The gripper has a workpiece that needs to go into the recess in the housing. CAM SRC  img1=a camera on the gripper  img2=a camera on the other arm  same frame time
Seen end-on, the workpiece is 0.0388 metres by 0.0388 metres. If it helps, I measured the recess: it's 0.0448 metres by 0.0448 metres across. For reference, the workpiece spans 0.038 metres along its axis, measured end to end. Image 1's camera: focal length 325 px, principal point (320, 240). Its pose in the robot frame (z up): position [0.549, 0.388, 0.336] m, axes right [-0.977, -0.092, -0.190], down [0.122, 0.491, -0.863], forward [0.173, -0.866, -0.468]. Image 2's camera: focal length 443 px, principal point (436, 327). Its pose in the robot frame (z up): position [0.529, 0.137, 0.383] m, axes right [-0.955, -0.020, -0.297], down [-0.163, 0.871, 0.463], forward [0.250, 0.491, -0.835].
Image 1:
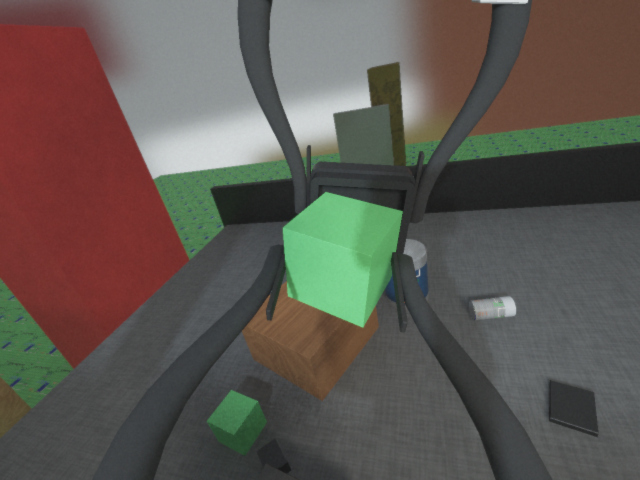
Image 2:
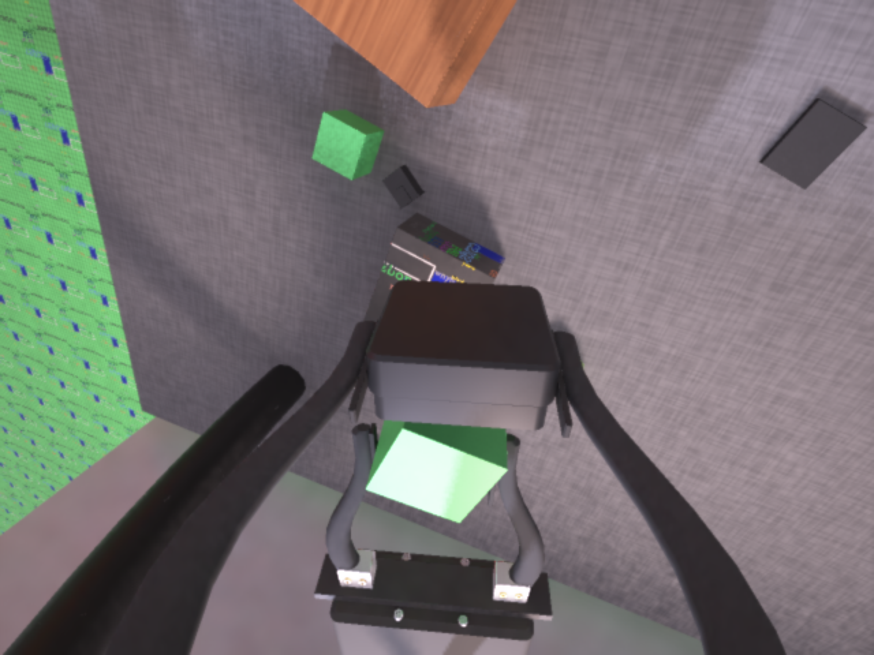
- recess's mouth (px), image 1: (358, 226)
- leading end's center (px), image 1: (359, 235)
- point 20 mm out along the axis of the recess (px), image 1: (358, 245)
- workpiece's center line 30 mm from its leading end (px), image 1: (332, 268)
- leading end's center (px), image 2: (459, 407)
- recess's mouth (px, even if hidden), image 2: (461, 374)
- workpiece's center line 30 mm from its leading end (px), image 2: (427, 454)
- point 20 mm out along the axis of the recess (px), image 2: (458, 417)
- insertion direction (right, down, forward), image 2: [0.02, -0.87, -0.49]
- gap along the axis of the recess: 1.36 cm
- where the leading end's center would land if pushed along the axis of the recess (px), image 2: (461, 378)
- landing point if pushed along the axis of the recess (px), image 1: (359, 223)

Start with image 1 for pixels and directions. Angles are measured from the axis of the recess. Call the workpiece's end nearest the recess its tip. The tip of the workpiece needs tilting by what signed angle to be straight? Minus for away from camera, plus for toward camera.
-3°

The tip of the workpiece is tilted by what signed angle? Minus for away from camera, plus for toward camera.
+3°

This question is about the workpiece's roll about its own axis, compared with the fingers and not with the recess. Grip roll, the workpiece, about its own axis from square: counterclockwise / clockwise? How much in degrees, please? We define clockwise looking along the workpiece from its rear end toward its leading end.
counterclockwise, 1°

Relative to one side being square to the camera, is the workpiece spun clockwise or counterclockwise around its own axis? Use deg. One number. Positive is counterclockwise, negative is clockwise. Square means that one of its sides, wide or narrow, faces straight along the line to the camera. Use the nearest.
28

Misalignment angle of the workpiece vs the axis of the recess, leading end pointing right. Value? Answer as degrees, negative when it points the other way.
24

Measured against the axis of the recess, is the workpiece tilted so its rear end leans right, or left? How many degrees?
left, 24°

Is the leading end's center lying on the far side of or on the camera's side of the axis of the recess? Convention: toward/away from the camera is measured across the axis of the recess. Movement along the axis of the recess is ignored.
camera's side

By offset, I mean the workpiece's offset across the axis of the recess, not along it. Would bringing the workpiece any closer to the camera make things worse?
Yes

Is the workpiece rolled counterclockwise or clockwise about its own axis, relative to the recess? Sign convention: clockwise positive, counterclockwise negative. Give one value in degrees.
0

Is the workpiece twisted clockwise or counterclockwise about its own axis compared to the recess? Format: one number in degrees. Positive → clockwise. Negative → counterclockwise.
0

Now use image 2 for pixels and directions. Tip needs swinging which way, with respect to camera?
Away from the camera.

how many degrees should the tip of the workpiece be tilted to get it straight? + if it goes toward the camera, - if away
-5°

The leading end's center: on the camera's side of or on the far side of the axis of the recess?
camera's side
